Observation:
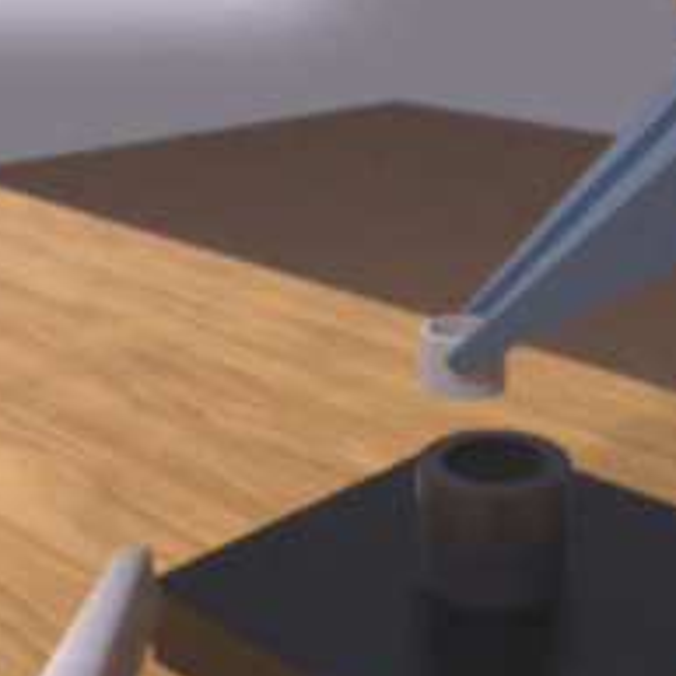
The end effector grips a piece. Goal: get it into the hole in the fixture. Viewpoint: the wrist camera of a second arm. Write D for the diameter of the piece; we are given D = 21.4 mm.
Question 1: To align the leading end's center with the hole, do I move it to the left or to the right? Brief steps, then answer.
Leading end at [461, 386], hole at [494, 460]
Gap along the axis ≈ 19.9 mm
Pushed straight in, it lands at [461, 459]
Its miss has a component of 33.2 px to the left
Scale that way ≈ 3.97 px/mm
Offset = 33.2 / 3.97 = 8.4 mm
So: right
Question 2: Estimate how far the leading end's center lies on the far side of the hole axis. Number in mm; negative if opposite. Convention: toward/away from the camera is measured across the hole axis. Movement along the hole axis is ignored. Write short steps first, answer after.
Leading end at [461, 386], hole at [494, 460]
Gap along the axis ≈ 19.9 mm
Pushed straight in, it lands at [461, 459]
Its miss has a component of 0.1 px further from the camera
Scale that way ≈ 1.71 px/mm
Offset = 0.1 / 1.71 = 0.1 mm
So: 0.1
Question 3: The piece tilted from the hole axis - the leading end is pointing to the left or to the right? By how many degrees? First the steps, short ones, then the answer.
Leading end at [461, 386]
10 mm back along its center line: [463, 347]
If it were straight, that would be at [462, 347]
The difference has a component of 0.9 px to the right
At about 4.14 px/mm, that's 0.9 / 4.14 = 0.2 mm
Its tail end leans asin(0.2 / 10) = 1° that way, so its leading end points to the left
So: 1° left
